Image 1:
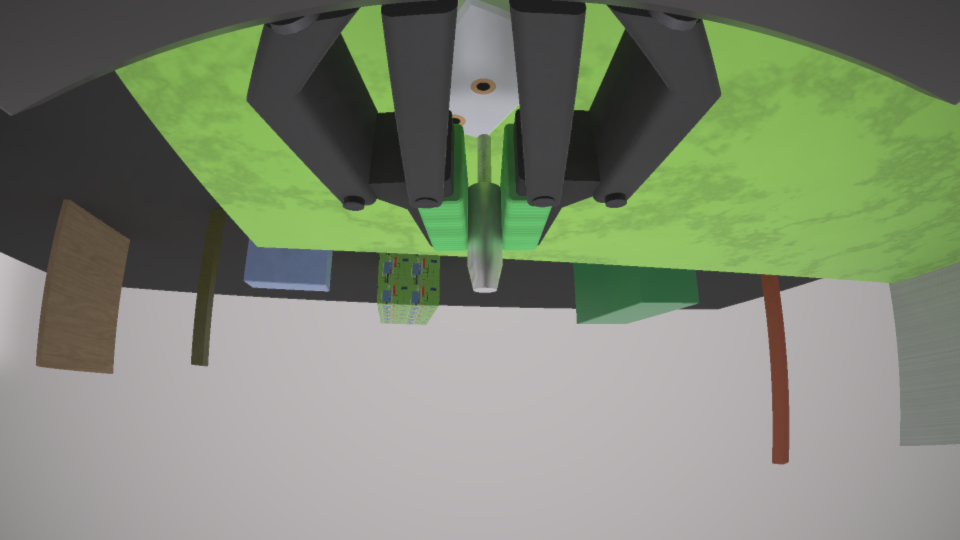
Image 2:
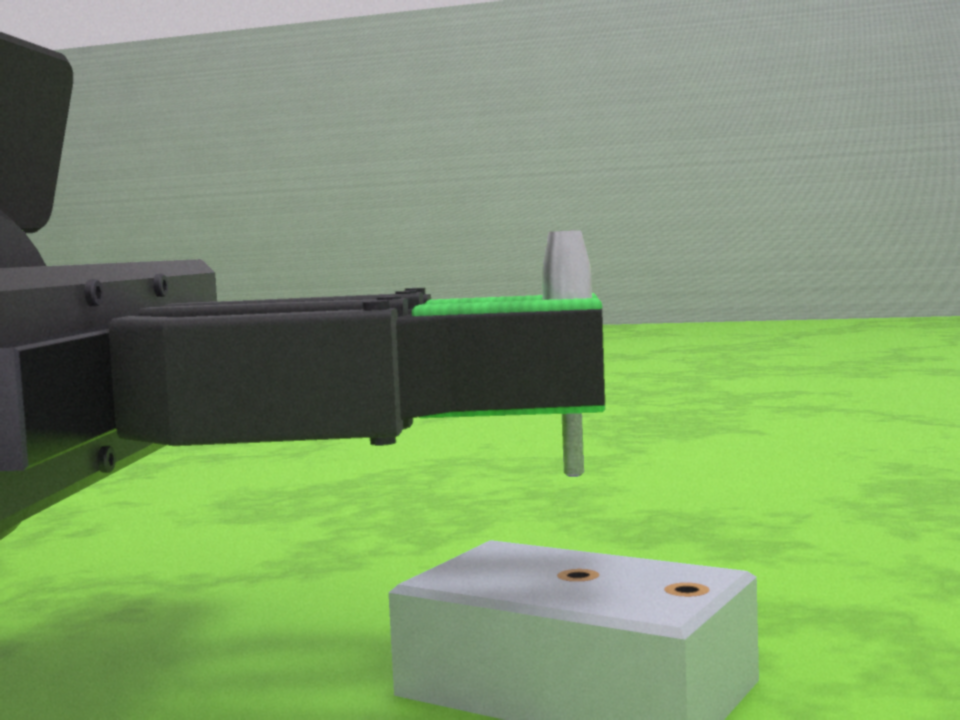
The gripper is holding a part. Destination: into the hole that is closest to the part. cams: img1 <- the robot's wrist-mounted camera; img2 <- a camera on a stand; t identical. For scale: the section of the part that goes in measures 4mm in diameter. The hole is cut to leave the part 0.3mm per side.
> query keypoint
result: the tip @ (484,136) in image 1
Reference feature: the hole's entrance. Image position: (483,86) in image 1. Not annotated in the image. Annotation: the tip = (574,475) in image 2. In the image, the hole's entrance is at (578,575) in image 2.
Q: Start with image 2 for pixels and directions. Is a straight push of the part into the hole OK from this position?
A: Yes. It's lined up and straight, so slide it straight in.
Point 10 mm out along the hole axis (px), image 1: (483,110)
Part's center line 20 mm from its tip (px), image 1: (484,195)
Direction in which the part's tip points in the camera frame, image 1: [0.00, -0.97, 0.26]
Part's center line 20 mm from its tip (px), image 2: (570,373)
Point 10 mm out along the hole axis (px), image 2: (576,525)
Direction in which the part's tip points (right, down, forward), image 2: [0.05, 0.99, 0.10]
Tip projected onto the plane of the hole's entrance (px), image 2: (577,575)
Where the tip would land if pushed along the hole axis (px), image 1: (483,86)
